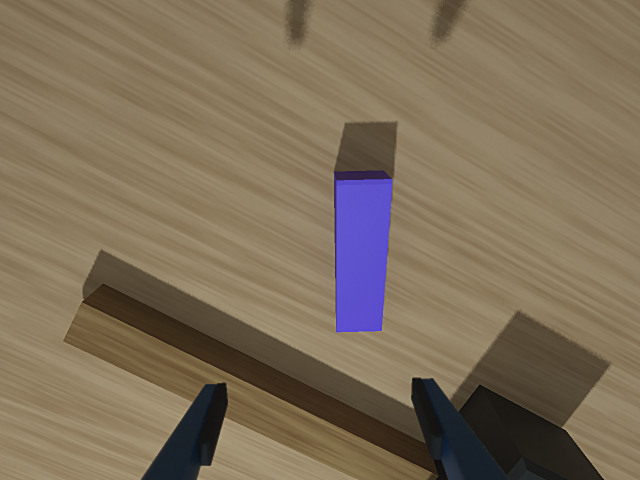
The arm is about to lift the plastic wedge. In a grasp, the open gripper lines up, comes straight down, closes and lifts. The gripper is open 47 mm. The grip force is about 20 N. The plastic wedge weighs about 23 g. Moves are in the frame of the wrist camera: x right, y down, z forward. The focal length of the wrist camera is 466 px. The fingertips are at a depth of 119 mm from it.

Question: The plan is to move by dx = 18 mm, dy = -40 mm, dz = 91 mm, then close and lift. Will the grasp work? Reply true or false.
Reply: true

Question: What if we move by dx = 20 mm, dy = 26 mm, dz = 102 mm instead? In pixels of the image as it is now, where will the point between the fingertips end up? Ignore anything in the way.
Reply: [362, 376]

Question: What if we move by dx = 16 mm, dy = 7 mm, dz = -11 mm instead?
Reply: [389, 435]

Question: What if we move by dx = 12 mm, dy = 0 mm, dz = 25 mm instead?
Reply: [359, 364]

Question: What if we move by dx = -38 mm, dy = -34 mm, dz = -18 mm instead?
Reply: [143, 262]

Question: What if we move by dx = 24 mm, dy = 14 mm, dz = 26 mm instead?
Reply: [395, 407]

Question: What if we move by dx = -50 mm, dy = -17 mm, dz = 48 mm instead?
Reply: [179, 299]

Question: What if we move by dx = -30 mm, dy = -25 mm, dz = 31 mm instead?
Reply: [227, 281]

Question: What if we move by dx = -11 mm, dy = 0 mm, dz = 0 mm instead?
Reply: [276, 390]
